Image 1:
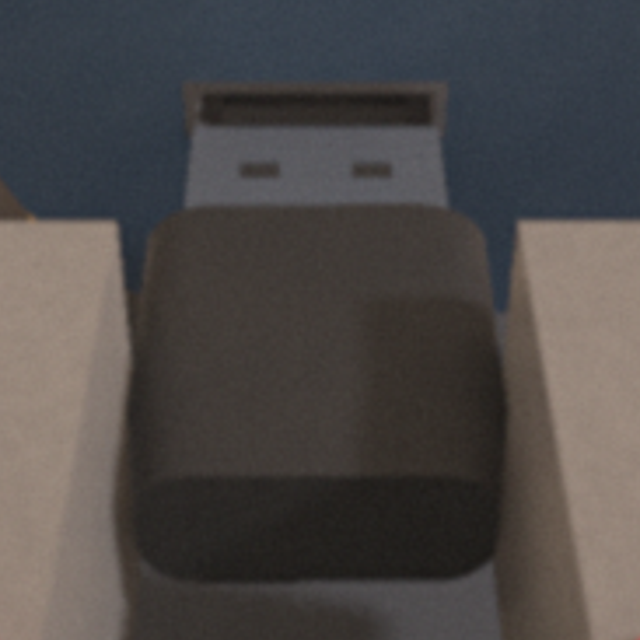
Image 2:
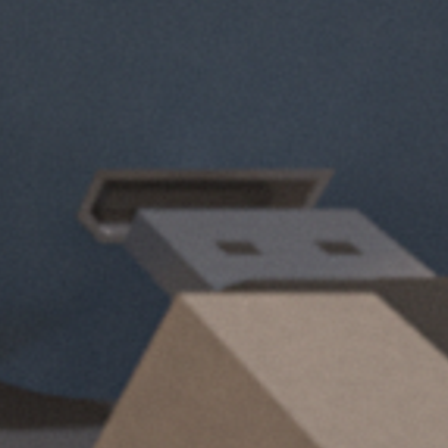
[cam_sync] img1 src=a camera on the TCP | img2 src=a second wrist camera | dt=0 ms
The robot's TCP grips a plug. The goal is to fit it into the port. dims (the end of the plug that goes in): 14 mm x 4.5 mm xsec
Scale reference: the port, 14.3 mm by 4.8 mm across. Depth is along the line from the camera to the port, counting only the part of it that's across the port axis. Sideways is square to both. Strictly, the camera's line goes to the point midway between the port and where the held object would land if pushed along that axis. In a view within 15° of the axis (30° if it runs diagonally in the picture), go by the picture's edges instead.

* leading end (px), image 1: (315, 156)
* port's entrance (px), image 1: (315, 124)
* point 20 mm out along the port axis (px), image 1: (315, 362)
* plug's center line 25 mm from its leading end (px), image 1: (317, 497)
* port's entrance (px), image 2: (196, 206)
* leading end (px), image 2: (229, 235)
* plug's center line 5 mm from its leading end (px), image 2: (279, 284)
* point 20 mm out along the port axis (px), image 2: (415, 418)
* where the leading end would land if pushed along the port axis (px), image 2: (197, 205)
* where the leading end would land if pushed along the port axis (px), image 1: (315, 122)

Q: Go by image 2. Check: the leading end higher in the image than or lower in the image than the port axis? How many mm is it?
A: 0 mm

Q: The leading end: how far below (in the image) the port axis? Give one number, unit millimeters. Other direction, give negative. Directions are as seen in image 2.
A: 0
